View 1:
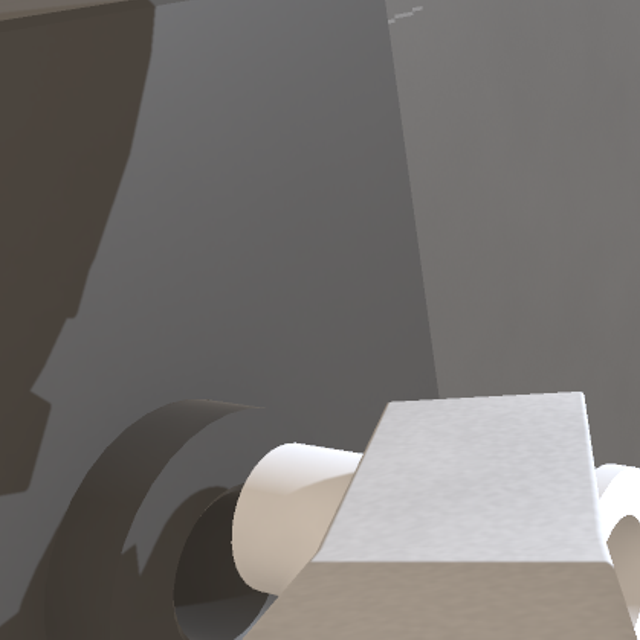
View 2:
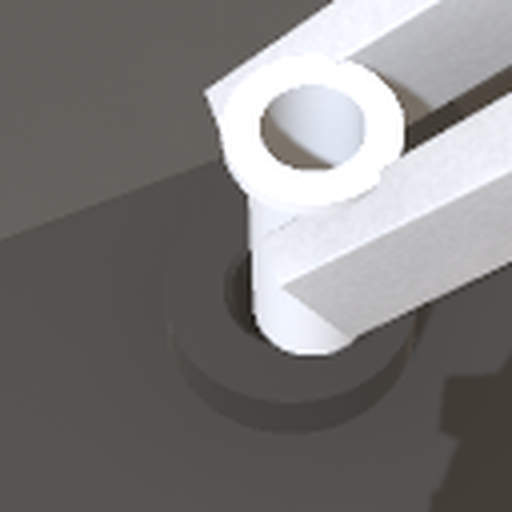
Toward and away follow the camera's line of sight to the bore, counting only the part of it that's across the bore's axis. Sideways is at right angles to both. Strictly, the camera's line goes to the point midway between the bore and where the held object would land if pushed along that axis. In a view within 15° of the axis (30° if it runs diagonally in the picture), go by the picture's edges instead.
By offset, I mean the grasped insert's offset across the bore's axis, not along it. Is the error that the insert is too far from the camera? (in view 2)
No

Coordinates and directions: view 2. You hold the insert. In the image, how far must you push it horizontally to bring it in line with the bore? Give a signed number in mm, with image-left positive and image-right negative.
+2.4 mm

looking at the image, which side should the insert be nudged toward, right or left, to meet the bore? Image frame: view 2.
left
